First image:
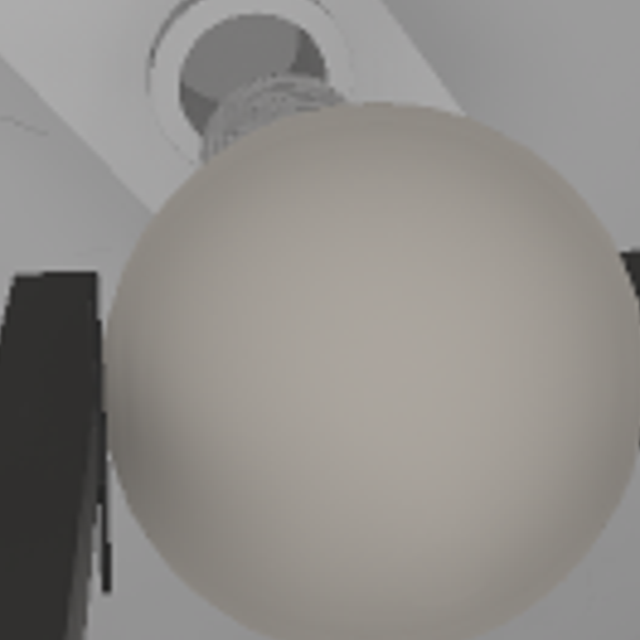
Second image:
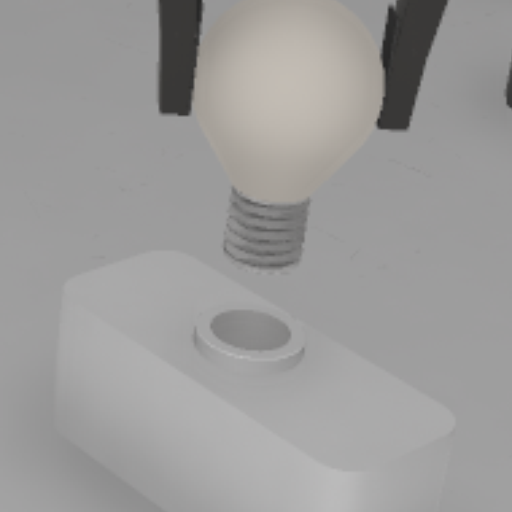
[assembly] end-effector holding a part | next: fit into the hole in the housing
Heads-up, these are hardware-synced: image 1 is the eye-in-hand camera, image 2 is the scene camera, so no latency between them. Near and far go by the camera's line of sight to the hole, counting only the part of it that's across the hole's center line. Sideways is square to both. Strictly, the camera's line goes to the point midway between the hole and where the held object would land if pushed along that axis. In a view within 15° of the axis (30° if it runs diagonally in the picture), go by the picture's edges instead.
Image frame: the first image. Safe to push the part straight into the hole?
Yes. It's lined up and straight, so slide it straight in.
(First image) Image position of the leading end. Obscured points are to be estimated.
[280, 149]
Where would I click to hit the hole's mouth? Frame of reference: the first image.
[253, 85]
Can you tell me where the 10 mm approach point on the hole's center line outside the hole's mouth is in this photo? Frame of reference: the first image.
[263, 106]
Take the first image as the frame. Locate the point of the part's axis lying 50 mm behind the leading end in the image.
[354, 328]
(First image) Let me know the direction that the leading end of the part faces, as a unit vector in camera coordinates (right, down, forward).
[0.01, -0.51, 0.86]
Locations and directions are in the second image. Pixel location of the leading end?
[261, 256]
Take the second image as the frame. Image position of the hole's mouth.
[250, 329]
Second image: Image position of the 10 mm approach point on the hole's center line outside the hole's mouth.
[254, 303]
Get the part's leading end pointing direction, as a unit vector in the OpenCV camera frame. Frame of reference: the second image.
[-0.07, 0.89, 0.45]
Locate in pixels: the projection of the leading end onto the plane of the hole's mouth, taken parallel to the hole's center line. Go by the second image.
[250, 329]
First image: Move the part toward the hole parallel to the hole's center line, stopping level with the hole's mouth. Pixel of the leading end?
[253, 85]
